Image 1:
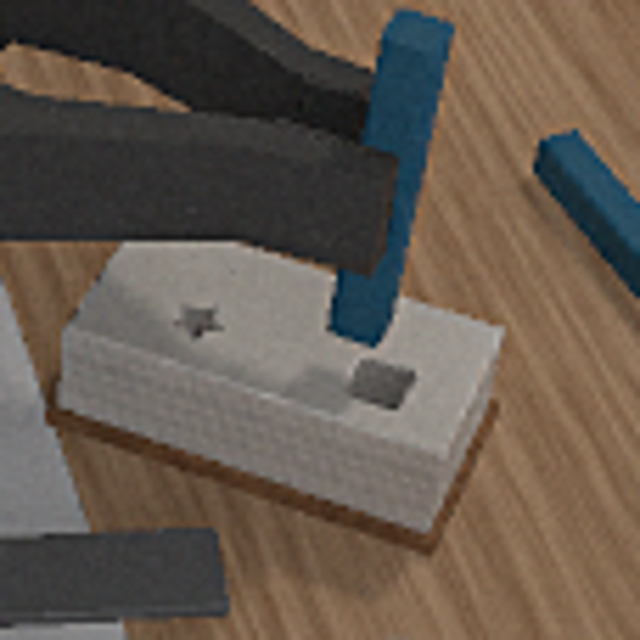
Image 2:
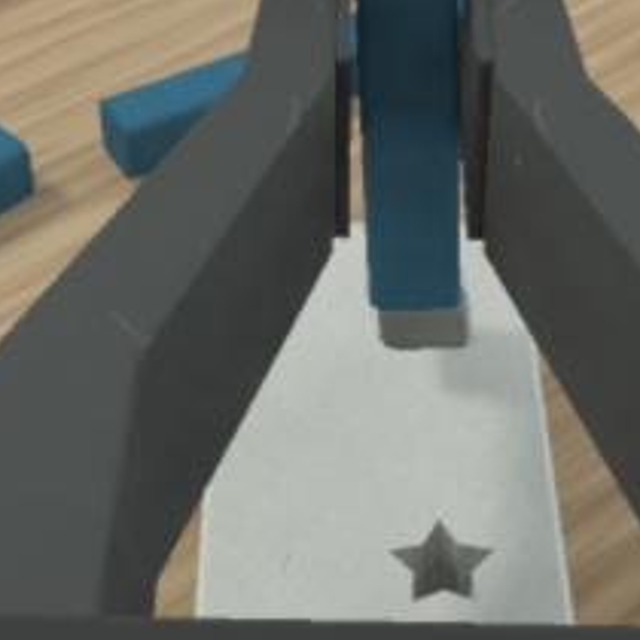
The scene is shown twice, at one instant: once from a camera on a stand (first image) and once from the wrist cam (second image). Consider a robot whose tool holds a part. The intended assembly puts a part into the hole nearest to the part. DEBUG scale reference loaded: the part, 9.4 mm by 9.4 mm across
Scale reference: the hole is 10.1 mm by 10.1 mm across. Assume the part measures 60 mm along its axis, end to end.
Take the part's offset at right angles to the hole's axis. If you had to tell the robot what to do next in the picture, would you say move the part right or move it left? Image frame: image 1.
I'd say move it right.
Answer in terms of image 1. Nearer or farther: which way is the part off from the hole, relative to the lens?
Farther
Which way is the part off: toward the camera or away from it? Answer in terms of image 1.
Away from the camera, 3 mm.
